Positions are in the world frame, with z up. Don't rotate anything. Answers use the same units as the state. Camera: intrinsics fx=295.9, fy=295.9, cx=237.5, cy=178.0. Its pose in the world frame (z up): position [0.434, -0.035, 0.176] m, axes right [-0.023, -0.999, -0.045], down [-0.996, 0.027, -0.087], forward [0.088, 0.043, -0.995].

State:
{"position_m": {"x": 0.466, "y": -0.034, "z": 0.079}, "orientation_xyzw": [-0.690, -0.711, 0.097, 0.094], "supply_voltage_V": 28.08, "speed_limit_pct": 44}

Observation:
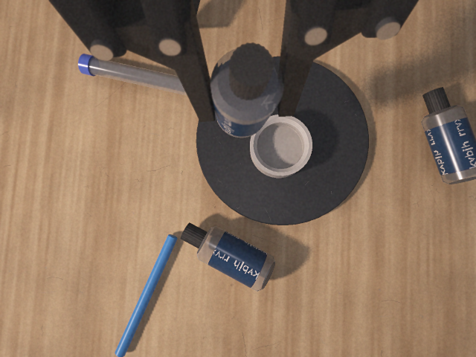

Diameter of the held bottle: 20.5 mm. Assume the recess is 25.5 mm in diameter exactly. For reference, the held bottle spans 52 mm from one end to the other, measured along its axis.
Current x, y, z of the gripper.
{"x": 0.466, "y": -0.034, "z": 0.079}
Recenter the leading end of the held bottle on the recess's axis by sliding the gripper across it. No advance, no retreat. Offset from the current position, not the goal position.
{"x": -0.006, "y": -0.020, "z": 0.000}
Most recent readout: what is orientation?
[-0.690, -0.711, 0.097, 0.094]
